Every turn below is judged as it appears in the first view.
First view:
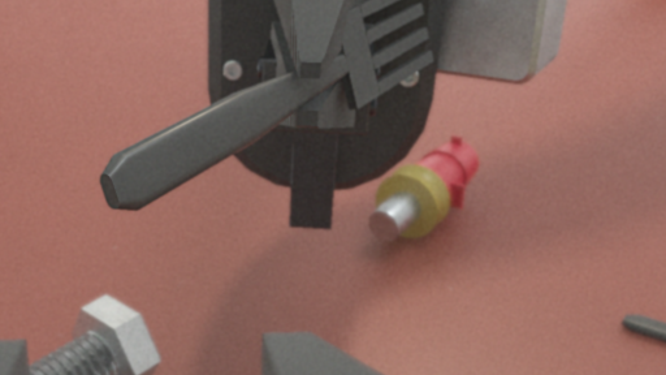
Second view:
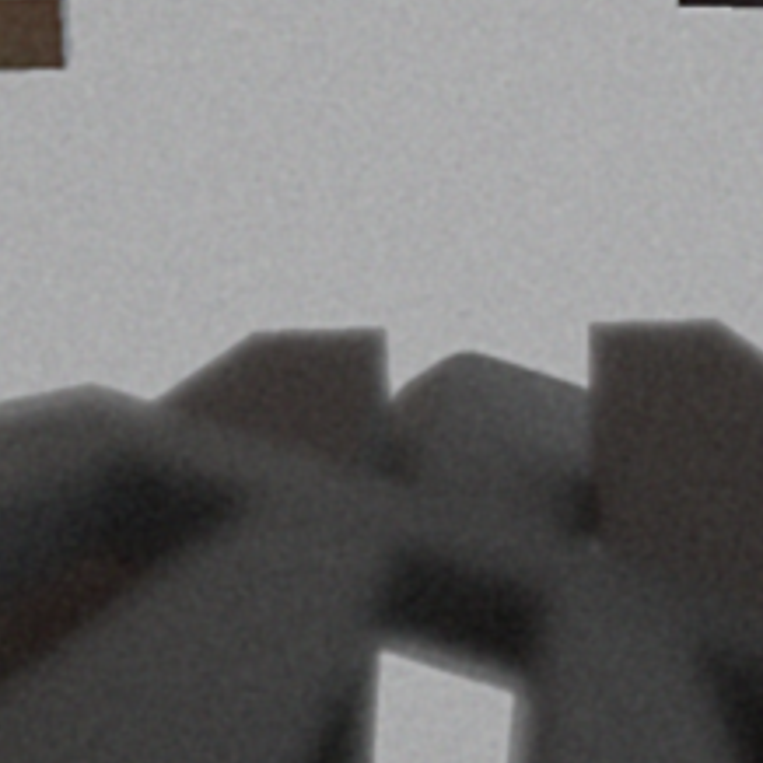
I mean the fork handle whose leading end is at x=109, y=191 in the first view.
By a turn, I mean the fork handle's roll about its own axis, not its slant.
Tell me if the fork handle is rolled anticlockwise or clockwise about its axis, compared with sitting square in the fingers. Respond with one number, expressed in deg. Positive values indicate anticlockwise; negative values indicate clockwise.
20
